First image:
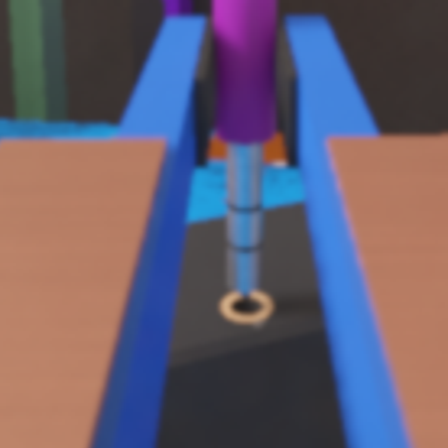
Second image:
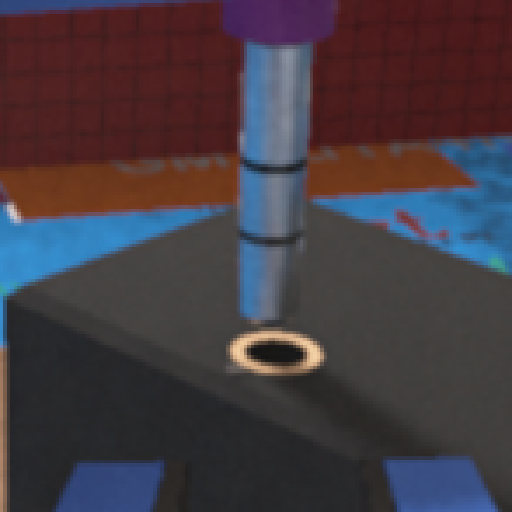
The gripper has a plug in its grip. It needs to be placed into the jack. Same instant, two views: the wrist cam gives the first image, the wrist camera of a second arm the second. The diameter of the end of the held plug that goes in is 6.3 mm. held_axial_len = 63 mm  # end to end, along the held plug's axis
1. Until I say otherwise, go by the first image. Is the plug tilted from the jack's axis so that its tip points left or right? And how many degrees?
0.7° left
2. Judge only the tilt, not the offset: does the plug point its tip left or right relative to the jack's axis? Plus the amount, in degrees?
0.7° left
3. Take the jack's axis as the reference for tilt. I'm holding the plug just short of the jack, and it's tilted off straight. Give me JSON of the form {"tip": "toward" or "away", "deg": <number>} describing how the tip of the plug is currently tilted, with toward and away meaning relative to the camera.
{"tip": "away", "deg": 2.0}
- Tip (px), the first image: (244, 288)
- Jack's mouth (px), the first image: (246, 306)
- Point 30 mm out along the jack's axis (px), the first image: (245, 151)
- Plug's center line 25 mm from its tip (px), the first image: (245, 159)
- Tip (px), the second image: (267, 315)
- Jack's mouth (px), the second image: (276, 353)
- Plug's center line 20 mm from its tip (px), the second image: (274, 128)
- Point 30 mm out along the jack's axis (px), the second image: (295, 69)
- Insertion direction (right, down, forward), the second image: [-0.05, 0.89, 0.44]
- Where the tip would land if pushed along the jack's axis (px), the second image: (265, 353)
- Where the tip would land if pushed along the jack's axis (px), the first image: (244, 309)
